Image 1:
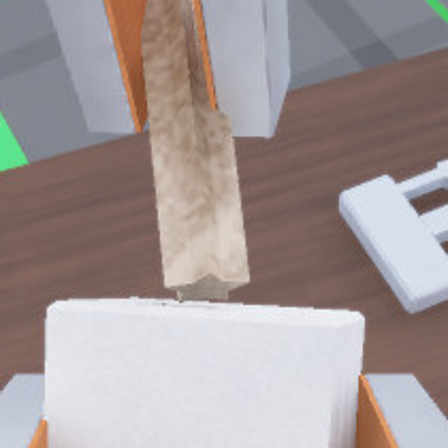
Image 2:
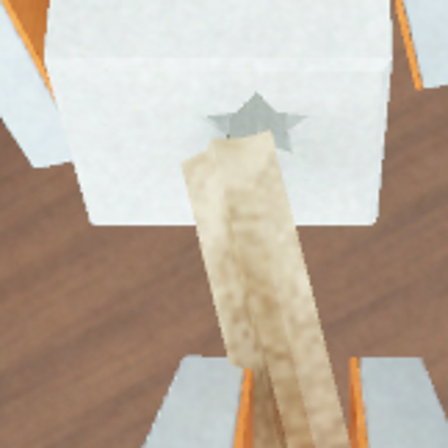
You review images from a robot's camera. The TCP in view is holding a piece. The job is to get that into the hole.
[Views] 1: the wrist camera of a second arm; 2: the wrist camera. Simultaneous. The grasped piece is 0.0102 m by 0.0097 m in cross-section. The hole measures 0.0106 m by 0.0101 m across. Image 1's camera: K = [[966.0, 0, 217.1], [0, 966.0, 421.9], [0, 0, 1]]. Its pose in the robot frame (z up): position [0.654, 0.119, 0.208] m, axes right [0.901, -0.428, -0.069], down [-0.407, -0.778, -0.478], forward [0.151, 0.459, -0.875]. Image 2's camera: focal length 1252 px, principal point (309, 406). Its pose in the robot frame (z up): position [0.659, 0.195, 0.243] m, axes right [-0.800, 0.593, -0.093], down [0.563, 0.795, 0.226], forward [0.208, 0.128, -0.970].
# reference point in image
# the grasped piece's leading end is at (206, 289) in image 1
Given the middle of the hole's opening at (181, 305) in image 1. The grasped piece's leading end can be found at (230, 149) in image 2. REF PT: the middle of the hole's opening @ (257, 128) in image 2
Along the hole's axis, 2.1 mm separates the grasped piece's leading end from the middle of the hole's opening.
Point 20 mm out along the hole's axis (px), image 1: (189, 134)
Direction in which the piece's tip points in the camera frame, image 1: [0.10, 0.97, -0.22]
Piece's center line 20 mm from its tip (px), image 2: (277, 336)
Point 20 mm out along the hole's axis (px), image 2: (255, 298)
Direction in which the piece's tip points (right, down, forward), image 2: [-0.24, -0.97, 0.09]
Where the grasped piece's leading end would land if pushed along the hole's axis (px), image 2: (231, 133)
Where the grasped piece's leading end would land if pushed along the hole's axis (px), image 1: (205, 306)

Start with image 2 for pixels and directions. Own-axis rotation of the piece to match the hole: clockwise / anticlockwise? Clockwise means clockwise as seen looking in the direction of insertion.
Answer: Clockwise

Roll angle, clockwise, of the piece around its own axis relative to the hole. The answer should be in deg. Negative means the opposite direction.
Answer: -21

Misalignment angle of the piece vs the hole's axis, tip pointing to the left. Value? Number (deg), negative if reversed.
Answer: 15

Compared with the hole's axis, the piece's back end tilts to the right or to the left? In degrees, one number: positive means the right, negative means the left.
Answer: 15

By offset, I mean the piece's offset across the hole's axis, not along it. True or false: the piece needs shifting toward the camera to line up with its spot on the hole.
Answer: True

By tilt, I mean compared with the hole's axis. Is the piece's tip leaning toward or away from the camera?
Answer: It's leaning toward the camera.

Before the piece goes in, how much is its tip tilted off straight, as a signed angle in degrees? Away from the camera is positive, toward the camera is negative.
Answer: -18°

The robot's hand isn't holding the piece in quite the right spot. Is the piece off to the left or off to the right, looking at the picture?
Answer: It's off to the left.
